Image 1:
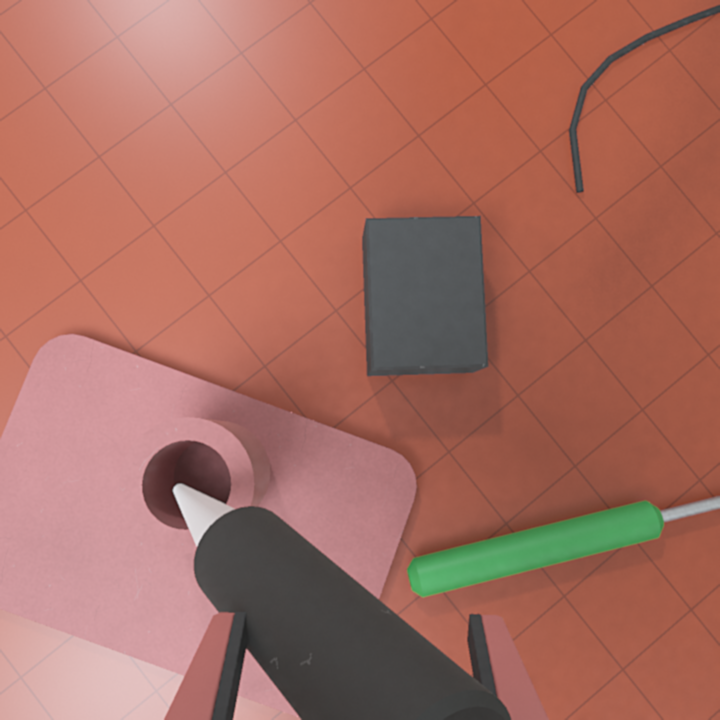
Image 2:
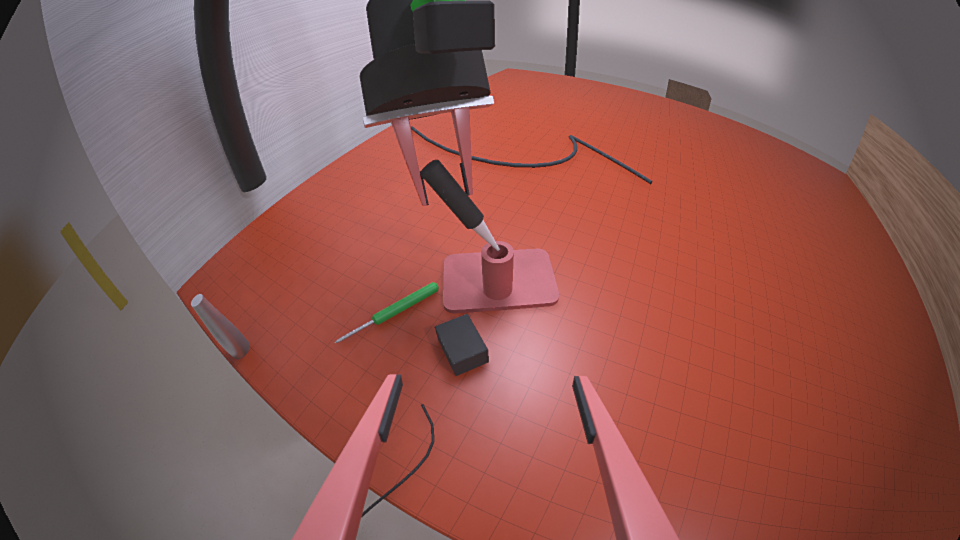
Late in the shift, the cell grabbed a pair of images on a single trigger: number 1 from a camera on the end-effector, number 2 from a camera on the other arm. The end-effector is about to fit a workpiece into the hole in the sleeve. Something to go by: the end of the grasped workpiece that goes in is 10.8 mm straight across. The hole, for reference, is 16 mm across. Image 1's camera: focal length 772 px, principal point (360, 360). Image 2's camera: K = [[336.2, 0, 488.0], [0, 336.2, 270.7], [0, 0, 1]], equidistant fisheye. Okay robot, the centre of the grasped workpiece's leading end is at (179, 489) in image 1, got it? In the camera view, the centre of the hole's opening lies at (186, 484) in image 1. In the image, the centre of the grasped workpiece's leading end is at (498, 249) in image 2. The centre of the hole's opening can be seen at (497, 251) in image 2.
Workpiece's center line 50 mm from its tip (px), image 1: (302, 616)
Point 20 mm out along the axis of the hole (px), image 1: (163, 493)
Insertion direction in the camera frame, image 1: [-0.05, 0.09, 0.99]
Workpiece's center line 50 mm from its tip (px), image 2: (458, 201)
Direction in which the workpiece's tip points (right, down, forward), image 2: [0.55, 0.61, 0.58]
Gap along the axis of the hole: 1 mm
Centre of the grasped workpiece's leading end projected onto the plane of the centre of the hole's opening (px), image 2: (498, 250)
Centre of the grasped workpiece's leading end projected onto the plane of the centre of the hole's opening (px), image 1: (180, 489)
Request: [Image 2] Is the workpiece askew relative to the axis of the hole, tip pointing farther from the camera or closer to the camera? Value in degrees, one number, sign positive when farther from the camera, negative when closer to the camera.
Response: -2
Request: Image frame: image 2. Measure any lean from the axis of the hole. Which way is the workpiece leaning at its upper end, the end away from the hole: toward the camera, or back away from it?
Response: Back away from it
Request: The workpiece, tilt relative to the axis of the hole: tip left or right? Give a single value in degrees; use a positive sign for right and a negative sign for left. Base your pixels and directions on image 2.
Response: 32
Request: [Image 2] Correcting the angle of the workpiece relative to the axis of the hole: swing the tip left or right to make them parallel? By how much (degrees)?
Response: Left, 32°
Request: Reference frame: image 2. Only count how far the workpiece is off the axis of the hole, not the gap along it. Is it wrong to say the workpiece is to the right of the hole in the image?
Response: No
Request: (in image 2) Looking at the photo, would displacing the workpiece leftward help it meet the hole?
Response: Yes
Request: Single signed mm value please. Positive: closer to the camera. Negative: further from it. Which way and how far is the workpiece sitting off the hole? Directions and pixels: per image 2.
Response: -1
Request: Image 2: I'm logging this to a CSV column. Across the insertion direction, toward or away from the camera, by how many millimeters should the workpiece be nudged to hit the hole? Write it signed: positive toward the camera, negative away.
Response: 1
